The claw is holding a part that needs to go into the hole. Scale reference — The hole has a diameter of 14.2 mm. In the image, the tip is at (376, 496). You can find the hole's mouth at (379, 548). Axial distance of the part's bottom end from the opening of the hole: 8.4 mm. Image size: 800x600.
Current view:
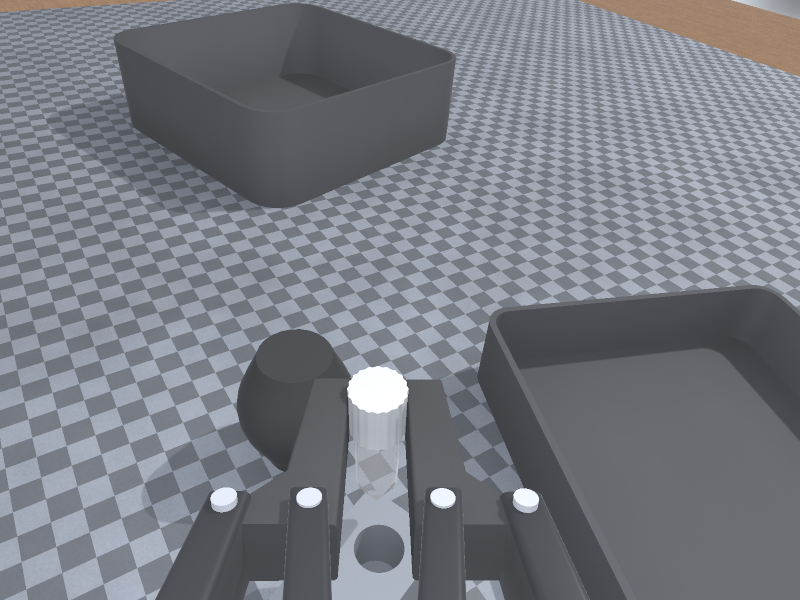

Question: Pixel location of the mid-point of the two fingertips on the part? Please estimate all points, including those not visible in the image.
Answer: (377, 402)
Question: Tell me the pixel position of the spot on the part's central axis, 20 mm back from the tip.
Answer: (376, 455)
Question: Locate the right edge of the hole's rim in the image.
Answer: (404, 550)
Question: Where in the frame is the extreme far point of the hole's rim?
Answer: (381, 524)
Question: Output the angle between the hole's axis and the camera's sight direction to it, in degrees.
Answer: 29
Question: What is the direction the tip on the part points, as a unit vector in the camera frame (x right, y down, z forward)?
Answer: [-0.03, 0.75, 0.66]
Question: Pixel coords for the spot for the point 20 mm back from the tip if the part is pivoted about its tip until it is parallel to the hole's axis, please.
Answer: (379, 453)
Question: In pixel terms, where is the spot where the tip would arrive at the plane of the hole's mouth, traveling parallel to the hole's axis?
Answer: (375, 512)
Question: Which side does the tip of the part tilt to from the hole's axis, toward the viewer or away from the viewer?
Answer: away
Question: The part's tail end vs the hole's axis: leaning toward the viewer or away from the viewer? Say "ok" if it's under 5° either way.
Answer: ok
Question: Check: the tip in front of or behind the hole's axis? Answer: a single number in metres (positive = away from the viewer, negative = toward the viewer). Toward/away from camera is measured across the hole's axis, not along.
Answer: 0.0108
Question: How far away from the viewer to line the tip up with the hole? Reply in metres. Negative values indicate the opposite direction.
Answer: -0.0108
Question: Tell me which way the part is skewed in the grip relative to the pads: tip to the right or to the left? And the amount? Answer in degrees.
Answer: 0°
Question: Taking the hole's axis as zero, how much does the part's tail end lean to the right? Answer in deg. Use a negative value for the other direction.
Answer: -2
